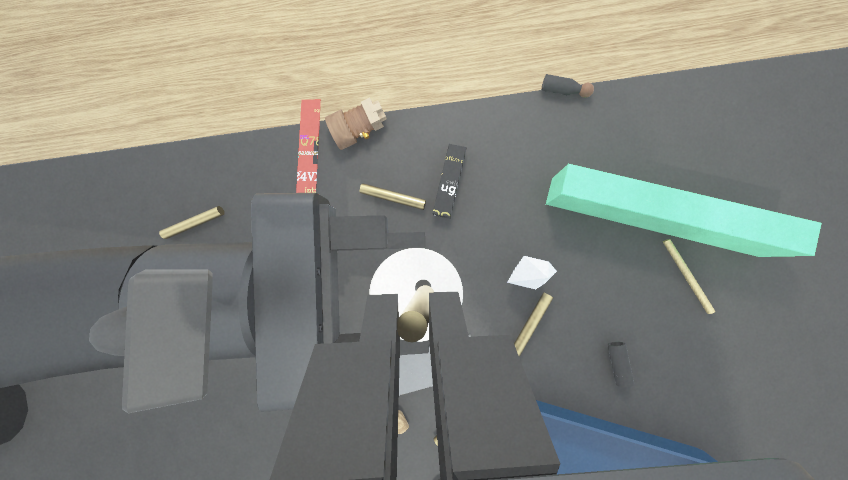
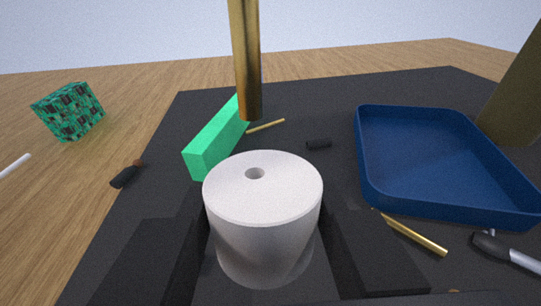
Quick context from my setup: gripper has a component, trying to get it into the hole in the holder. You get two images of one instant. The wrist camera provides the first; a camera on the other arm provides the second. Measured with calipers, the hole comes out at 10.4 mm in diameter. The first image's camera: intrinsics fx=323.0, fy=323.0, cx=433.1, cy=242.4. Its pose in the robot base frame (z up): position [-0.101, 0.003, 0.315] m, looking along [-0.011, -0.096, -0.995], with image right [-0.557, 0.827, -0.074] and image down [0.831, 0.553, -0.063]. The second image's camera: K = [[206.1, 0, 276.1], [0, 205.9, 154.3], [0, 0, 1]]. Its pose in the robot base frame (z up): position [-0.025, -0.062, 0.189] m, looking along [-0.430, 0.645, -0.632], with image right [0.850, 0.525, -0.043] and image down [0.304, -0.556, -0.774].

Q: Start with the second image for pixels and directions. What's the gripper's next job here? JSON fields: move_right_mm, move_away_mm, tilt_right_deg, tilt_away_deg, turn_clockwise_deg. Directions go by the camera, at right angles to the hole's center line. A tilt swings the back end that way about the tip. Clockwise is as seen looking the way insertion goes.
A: {"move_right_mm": 0.1, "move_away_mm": 0.0, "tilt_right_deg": 0, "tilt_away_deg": 6, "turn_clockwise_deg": 0}
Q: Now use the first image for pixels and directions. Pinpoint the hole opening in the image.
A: [423, 287]
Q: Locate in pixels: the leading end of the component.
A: [425, 295]
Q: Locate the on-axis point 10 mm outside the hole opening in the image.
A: [423, 290]
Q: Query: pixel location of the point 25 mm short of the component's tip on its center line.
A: [421, 303]
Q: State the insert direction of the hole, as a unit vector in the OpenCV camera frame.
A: [-0.07, 0.01, 1.00]
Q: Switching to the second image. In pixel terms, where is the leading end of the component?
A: [251, 116]
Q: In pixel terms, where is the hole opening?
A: [254, 173]
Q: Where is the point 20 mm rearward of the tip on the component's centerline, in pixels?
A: [247, 67]
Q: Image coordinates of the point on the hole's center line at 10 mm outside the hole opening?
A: [253, 156]
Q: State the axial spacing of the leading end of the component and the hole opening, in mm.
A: 30.5
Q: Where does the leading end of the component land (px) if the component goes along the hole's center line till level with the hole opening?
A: [254, 173]
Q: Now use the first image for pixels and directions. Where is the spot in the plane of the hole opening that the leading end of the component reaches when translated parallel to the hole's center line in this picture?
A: [423, 287]
